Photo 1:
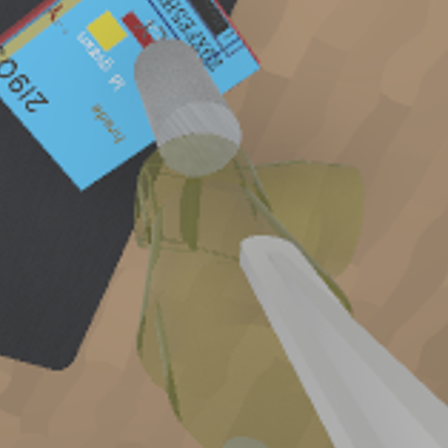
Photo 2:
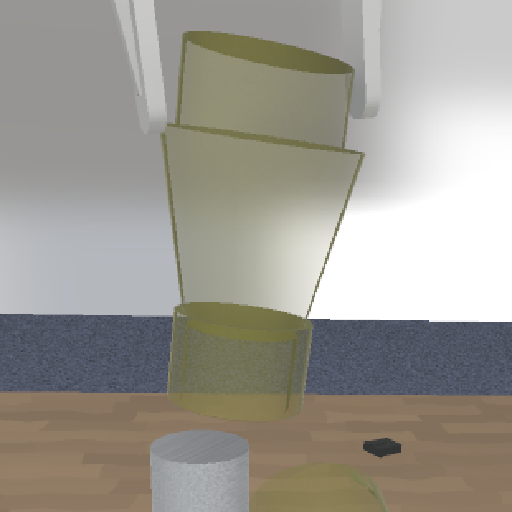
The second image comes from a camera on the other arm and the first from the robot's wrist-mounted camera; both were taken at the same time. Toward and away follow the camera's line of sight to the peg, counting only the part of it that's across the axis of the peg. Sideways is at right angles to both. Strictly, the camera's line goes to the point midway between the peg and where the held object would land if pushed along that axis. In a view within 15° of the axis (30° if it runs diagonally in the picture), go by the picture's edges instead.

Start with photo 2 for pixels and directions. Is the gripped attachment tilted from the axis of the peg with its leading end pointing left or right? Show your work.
Leading end at [235, 401]
50 mm back along its center line: [256, 200]
If it were straight, that would be at [235, 198]
The difference has a component of 22.0 px right
At about 4.23 px/mm, that's 22.0 / 4.23 = 5.2 mm
Its tail end leans asin(5.2 / 50) = 6° that way, so its leading end points left
Answer: left
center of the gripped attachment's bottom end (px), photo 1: [195, 182]
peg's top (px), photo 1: [199, 139]
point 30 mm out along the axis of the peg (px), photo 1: [220, 184]
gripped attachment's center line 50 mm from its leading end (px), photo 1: [230, 296]
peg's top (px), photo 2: [200, 446]
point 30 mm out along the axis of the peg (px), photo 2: [198, 332]
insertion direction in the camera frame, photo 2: [-0.04, 0.94, 0.33]
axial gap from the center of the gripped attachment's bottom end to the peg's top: 12.3 mm
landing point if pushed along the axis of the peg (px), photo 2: [235, 446]
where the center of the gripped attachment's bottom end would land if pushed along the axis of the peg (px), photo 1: [187, 164]
